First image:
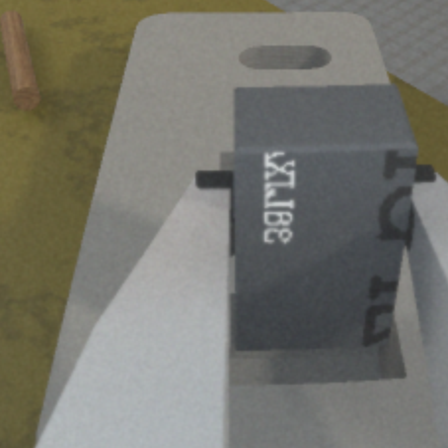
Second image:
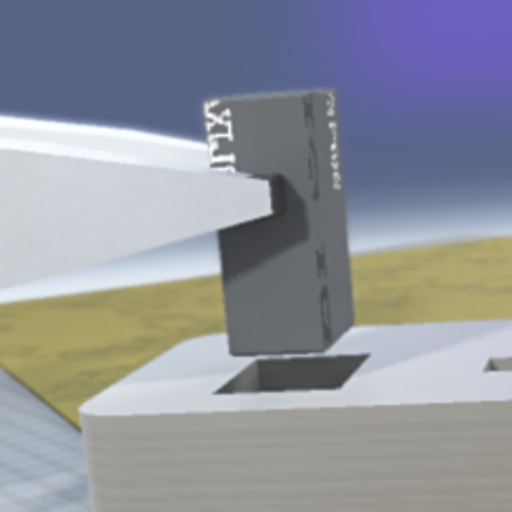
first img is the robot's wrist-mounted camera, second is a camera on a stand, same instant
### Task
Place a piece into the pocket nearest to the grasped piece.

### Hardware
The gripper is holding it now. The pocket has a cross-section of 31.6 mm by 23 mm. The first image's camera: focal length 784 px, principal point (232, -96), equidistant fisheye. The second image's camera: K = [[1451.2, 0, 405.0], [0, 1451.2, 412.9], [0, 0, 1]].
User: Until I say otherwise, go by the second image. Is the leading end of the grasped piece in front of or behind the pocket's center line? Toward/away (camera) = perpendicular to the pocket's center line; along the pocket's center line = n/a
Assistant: Behind
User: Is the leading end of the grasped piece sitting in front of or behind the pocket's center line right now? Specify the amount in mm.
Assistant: 0.9 mm behind
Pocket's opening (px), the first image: (313, 335)
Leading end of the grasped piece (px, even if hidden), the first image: (309, 315)
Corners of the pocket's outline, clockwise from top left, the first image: (227, 293), (388, 288), (407, 377), (226, 385)
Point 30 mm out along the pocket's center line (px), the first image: (321, 217)
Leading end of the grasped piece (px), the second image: (295, 341)
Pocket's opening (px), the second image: (295, 373)
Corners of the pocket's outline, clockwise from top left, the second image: (210, 394), (256, 358), (372, 353), (339, 389)
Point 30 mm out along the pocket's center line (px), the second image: (279, 208)
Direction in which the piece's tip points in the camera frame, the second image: [0.07, 0.97, 0.23]
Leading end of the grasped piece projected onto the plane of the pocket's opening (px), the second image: (297, 372)
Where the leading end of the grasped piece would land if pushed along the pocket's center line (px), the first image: (307, 335)
